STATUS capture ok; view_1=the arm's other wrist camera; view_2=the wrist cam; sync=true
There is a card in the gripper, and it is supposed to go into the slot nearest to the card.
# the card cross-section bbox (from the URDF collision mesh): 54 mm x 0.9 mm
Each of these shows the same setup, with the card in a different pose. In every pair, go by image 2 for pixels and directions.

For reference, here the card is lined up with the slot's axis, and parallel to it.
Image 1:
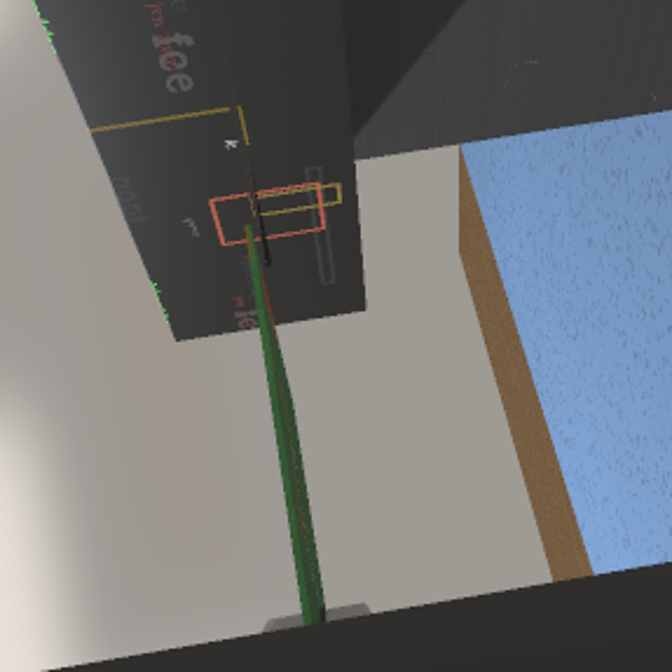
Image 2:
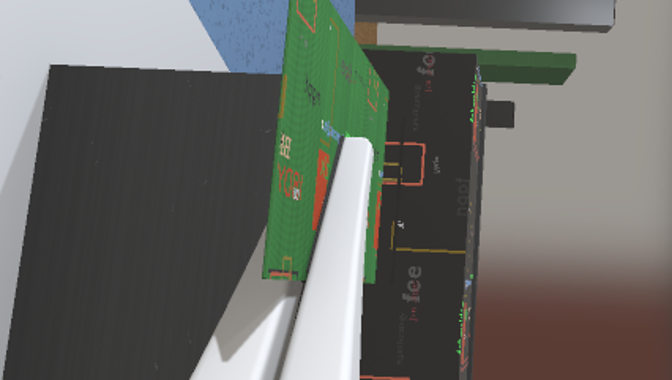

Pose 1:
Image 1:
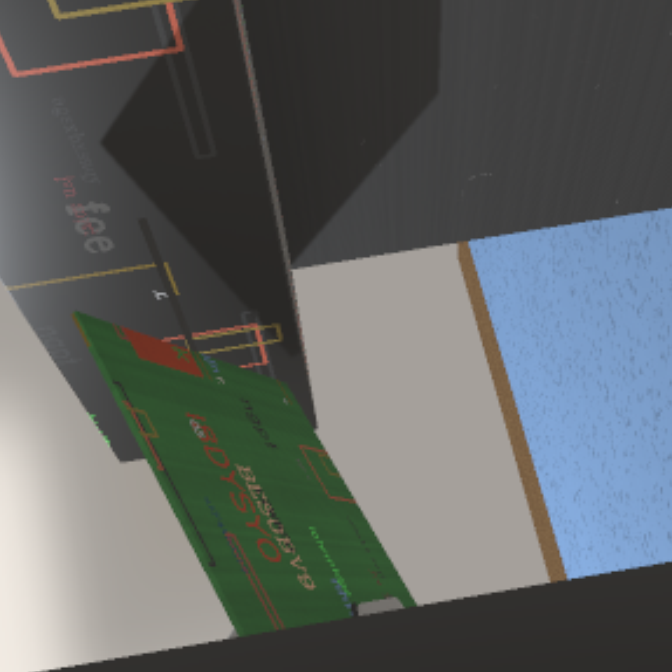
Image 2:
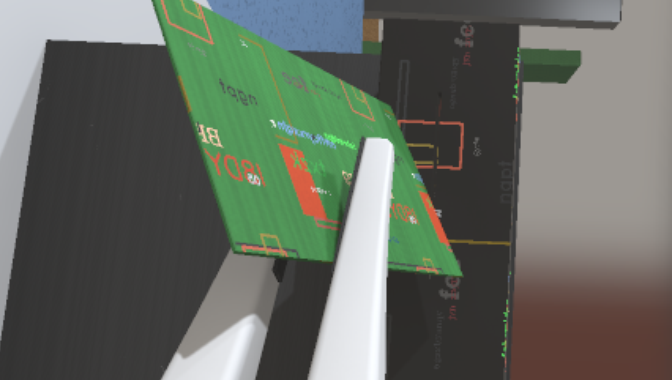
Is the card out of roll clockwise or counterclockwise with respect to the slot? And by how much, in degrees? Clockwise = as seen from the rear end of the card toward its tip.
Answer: 28° counterclockwise

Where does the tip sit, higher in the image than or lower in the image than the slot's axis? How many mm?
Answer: 2 mm lower
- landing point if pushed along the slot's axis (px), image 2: [427, 192]
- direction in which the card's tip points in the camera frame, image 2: [0.32, 0.18, 0.93]
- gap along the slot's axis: 8 mm
